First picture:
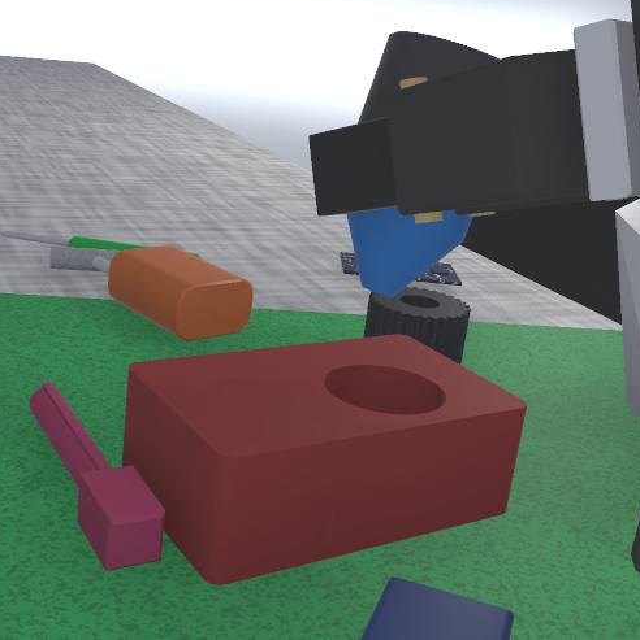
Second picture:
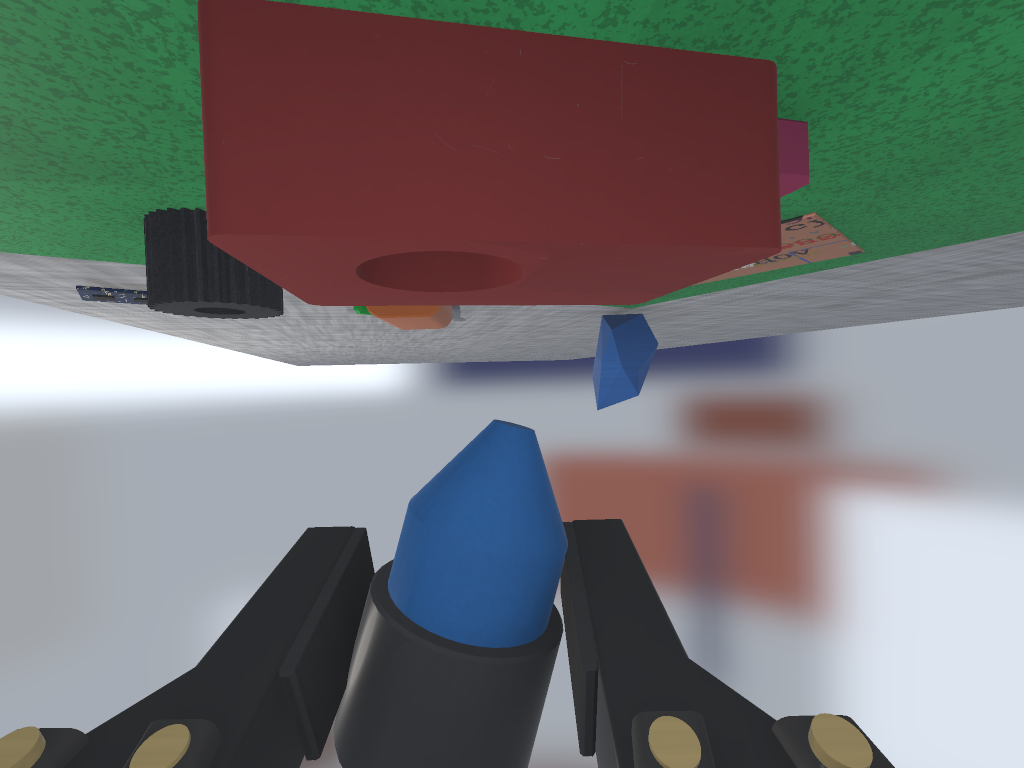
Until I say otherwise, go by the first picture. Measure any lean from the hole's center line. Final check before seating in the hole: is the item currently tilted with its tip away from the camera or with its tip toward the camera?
It is tilted with its tip 12° toward the camera.
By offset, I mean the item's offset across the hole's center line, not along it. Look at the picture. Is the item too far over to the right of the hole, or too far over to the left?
left
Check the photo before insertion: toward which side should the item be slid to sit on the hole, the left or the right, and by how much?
The right, 4.9 mm
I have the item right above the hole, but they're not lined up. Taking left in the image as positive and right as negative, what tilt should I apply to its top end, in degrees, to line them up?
12°
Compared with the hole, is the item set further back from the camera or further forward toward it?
Further forward
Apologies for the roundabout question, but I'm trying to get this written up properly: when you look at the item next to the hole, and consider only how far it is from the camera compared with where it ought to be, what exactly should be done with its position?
Move it farther from the camera
